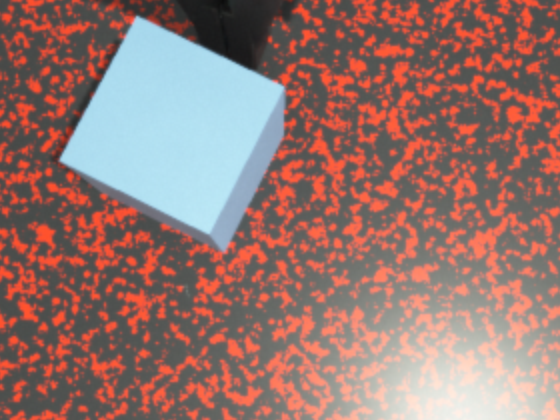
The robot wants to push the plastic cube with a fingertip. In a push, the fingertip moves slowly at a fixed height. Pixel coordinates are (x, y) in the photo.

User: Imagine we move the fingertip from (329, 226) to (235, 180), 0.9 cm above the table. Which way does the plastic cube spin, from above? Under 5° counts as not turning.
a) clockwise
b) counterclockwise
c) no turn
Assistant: c
